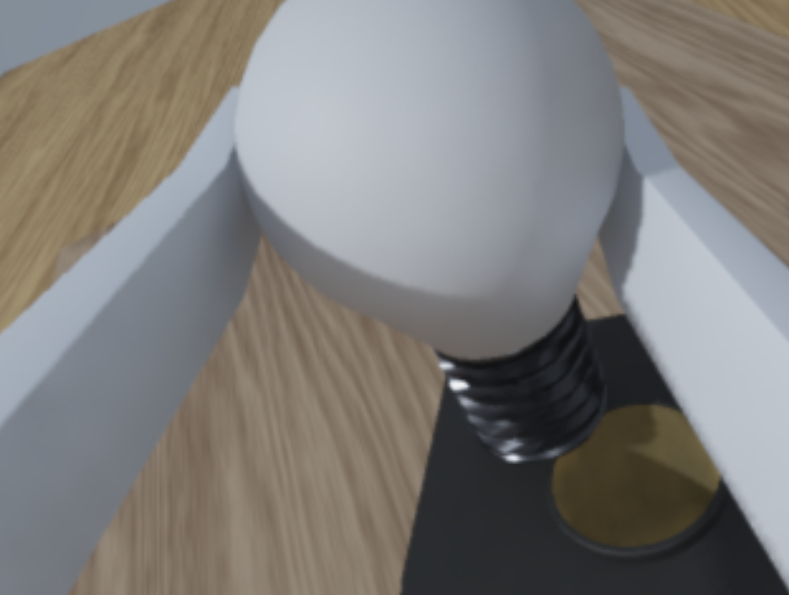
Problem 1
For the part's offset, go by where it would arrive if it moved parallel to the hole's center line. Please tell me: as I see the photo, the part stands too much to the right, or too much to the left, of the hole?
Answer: Too much to the left

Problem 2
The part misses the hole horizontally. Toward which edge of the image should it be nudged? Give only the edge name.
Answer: right

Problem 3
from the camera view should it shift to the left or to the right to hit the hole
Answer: to the right

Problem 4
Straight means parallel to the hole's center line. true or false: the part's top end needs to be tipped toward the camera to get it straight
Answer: false

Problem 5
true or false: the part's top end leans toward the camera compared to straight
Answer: true

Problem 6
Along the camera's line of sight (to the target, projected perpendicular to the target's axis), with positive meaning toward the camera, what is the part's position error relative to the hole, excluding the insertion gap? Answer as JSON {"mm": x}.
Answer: {"mm": -17.6}

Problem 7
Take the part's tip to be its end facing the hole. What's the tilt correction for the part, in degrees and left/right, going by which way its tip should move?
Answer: 2° right

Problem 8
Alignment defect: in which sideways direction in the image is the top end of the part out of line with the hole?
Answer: Right
